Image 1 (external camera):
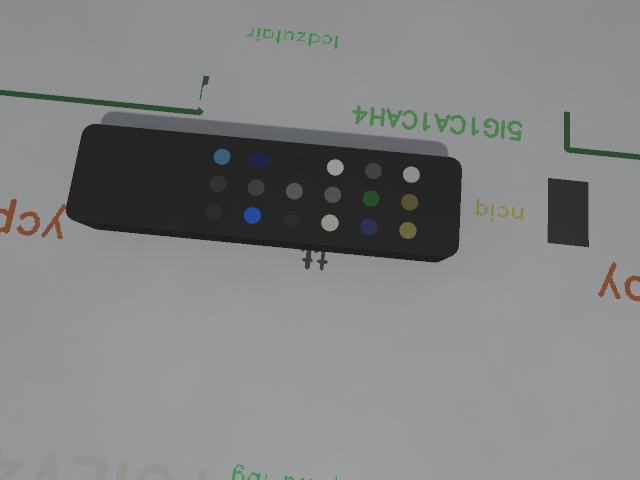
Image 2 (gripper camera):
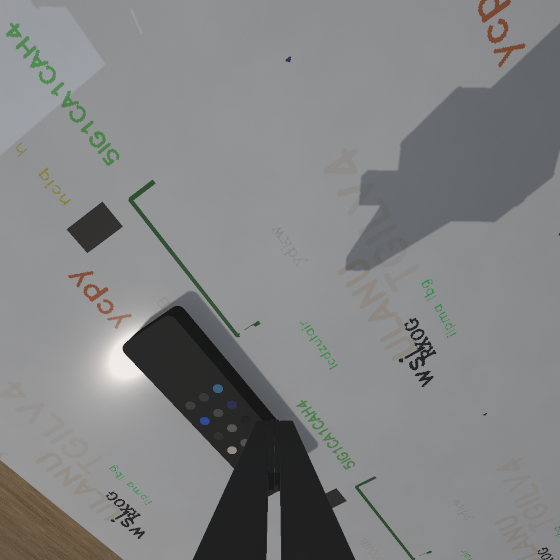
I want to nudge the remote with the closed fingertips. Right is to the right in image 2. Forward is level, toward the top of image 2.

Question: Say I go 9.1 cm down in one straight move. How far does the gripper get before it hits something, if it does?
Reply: About 8.4 cm
